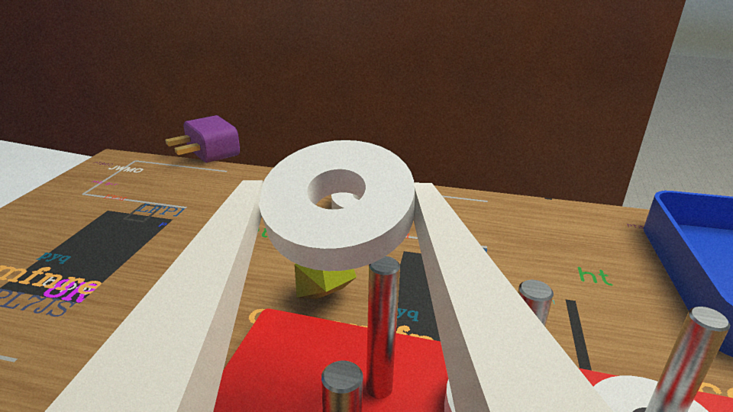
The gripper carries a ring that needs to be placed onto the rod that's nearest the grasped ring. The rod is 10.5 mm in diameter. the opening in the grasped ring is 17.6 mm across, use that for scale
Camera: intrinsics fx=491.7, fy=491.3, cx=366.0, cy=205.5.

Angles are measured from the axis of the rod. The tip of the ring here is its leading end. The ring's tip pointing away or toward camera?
away

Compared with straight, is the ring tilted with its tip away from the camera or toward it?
It's tilted with its tip away from the camera.

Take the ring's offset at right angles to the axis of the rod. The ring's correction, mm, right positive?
14.7 mm

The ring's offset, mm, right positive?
-14.7 mm

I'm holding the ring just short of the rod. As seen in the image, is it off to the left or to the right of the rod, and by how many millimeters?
To the left, 14.7 mm

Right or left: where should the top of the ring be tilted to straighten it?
right

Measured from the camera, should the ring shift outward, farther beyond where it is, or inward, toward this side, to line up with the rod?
Outward
